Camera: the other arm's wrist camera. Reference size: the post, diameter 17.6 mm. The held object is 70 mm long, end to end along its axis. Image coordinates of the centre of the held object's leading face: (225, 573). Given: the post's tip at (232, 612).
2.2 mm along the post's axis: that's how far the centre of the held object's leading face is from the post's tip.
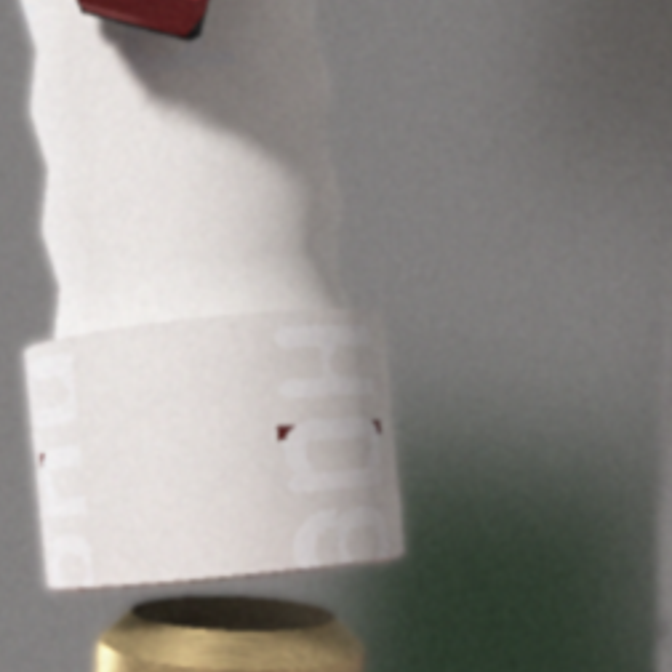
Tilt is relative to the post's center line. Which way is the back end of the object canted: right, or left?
It's canted left.
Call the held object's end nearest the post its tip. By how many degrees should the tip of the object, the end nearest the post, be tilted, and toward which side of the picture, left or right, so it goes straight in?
7° to the left
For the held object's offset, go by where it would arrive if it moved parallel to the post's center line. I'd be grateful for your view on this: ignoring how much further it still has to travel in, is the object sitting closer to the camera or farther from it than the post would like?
farther
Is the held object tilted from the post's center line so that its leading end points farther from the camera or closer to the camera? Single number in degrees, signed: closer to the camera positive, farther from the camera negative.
+7
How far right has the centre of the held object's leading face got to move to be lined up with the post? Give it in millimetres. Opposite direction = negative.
+1
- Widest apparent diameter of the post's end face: 205 px
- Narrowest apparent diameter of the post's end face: 37 px
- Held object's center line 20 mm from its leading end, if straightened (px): (236, 270)
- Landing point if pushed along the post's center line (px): (224, 606)
